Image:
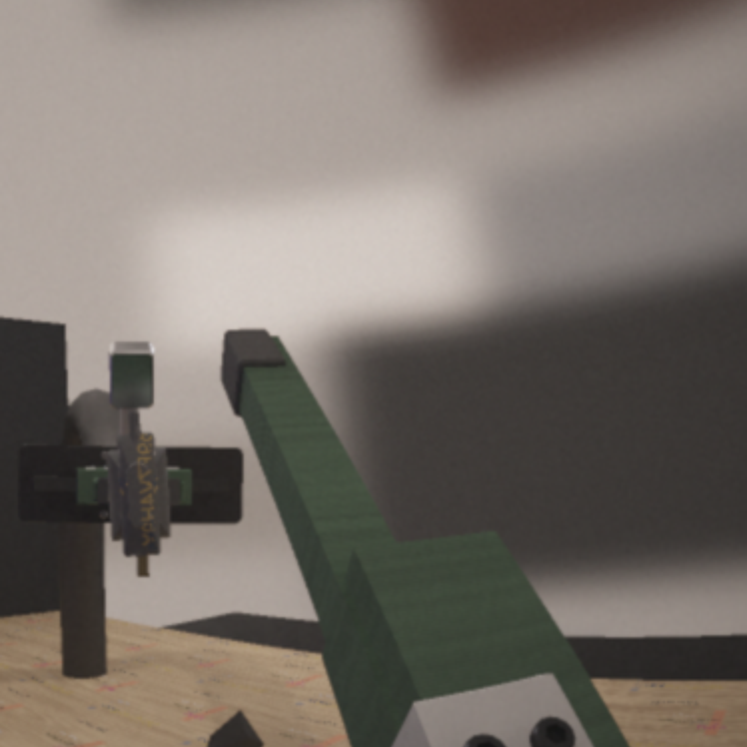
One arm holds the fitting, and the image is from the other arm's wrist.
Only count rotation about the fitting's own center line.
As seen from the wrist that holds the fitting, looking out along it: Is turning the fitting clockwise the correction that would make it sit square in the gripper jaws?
no
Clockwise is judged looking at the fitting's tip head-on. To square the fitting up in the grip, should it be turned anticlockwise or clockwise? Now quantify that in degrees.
4° clockwise
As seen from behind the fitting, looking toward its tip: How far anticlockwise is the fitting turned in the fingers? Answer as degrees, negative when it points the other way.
-4
